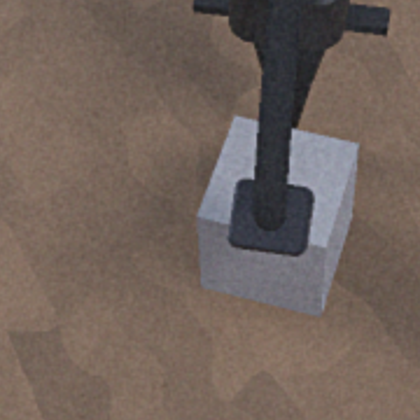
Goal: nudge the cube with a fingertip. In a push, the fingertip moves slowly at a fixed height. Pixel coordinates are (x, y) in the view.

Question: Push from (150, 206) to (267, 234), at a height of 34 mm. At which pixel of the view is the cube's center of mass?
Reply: (278, 217)

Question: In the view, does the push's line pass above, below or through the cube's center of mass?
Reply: Below it

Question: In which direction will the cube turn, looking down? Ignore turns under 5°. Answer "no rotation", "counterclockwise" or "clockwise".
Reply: counterclockwise
